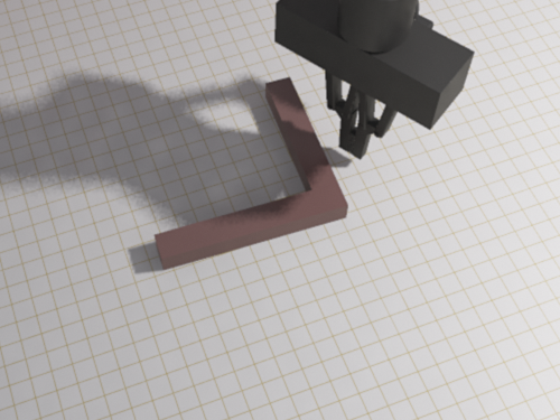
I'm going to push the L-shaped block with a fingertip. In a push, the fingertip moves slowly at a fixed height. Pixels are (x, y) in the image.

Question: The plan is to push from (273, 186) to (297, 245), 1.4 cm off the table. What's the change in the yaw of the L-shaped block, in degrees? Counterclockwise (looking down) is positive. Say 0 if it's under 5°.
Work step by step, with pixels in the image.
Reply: In the image, it goes mostly down.
The center of mass is at (273, 186).
The push's line passes through the center of mass.
Pushing down, through the center of mass, slides it with almost no turn.
Answer: 0
